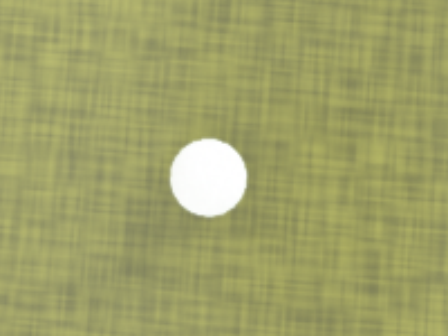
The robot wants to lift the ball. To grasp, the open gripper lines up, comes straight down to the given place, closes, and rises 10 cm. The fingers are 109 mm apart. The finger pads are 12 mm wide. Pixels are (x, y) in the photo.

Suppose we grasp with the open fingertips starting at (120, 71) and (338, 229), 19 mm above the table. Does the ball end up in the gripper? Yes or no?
No
